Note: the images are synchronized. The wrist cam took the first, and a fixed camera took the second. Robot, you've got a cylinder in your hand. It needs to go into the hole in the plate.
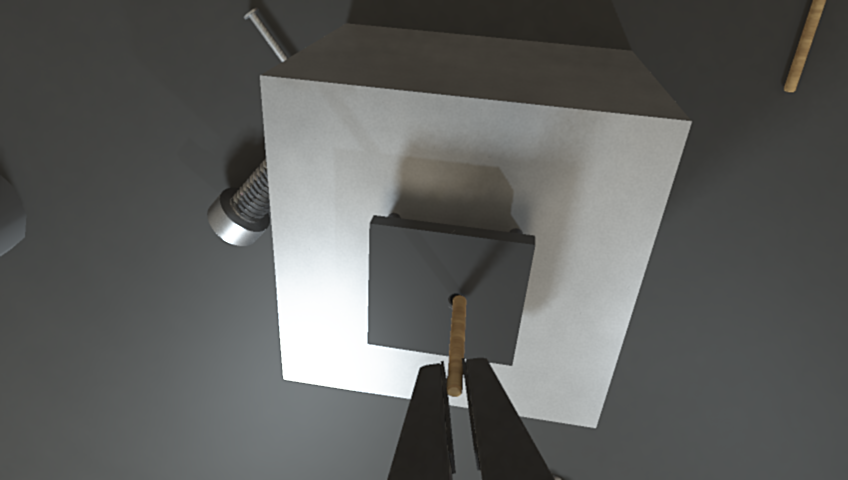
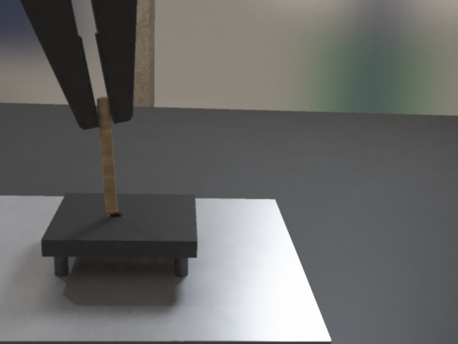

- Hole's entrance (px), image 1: [456, 300]
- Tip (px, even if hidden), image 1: [459, 300]
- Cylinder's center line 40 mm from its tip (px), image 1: [454, 381]
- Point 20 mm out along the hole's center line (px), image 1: [450, 337]
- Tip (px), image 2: [111, 212]
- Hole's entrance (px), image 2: [115, 214]
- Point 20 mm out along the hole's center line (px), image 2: [114, 164]
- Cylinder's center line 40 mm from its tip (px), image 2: [103, 109]
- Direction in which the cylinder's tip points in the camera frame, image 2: [0.02, 0.95, 0.32]
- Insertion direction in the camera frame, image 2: [-0.04, 0.96, 0.29]
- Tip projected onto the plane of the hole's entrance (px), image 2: [111, 215]
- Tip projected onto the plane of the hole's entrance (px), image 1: [460, 297]
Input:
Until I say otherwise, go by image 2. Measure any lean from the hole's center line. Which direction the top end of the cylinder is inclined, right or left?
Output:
It is inclined to the left.
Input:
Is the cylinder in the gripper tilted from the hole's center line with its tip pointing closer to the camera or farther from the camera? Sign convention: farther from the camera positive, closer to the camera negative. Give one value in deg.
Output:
+1.3
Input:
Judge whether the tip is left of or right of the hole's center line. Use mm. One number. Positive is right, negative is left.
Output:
-1
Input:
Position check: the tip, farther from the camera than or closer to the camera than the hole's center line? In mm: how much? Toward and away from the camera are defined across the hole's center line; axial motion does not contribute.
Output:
Closer, 1 mm
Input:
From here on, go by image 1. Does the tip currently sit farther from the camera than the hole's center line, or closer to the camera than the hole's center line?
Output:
Closer
